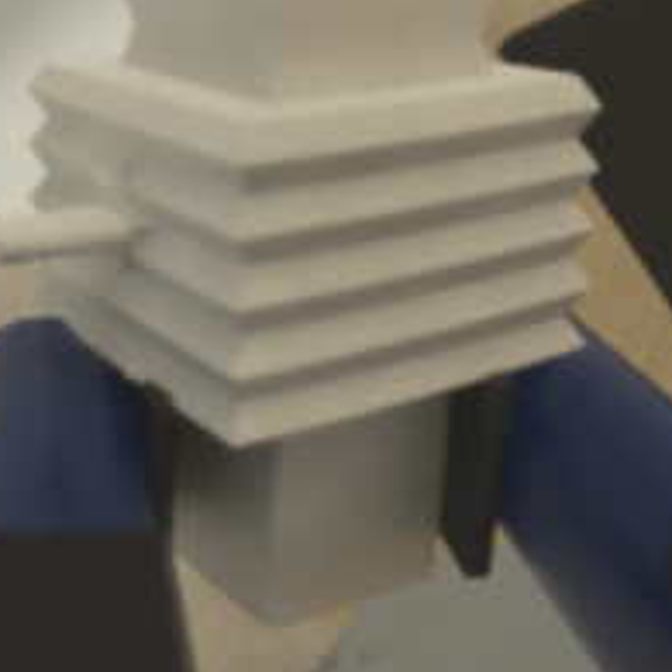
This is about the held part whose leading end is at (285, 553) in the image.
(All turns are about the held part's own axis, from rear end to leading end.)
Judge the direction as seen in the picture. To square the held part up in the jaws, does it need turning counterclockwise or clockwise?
clockwise
